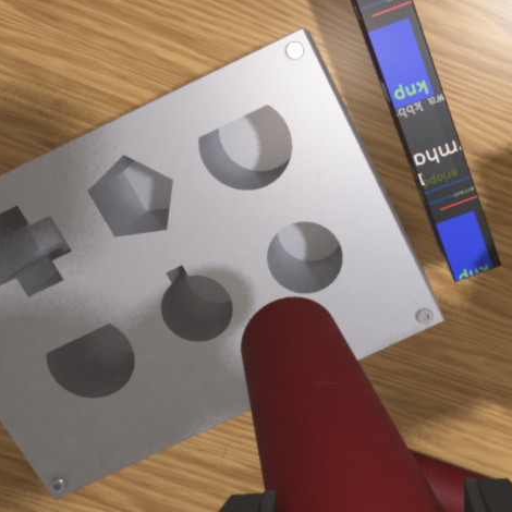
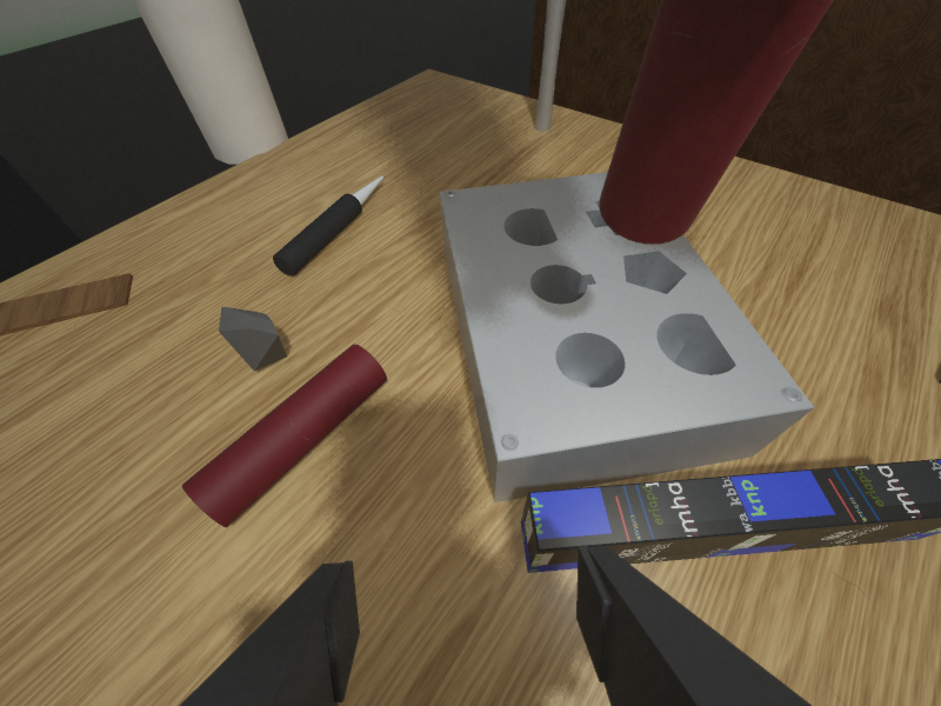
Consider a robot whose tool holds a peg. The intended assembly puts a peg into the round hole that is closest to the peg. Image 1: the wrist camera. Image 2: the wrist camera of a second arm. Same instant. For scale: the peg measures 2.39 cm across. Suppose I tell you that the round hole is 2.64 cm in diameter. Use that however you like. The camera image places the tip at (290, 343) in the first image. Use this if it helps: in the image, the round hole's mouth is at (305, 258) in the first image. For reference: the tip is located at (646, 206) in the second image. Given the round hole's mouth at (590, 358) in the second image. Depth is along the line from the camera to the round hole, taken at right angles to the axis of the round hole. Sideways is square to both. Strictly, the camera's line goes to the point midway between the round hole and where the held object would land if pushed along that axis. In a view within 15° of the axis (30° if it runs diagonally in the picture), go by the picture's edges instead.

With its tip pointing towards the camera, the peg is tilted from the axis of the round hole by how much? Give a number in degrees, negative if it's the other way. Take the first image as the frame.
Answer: -5

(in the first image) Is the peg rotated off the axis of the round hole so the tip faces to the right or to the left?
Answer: left

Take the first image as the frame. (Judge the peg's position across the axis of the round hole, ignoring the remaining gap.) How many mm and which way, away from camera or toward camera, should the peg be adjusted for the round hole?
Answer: 0.9 mm away from the camera.

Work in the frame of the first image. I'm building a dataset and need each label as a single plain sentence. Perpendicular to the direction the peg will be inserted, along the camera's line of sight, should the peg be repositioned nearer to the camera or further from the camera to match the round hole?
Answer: It should be repositioned further from the camera.
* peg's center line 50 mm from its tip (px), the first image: (334, 464)
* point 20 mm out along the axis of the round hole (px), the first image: (301, 278)
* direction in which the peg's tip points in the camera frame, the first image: [-0.28, -0.17, 0.95]
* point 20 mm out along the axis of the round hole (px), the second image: (601, 324)
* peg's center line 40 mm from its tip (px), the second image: (724, 37)
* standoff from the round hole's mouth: 67.1 mm
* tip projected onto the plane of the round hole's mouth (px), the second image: (592, 360)
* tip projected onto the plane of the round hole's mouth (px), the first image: (306, 255)
